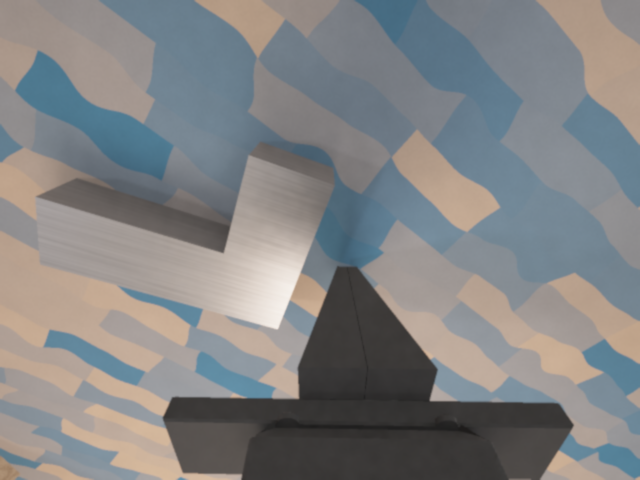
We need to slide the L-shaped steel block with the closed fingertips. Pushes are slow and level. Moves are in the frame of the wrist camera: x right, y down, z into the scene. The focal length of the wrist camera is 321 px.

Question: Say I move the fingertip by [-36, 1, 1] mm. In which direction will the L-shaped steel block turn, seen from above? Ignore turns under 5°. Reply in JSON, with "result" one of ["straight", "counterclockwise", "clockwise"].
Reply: {"result": "clockwise"}

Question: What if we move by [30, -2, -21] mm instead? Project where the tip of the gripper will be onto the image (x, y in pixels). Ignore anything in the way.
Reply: [435, 278]
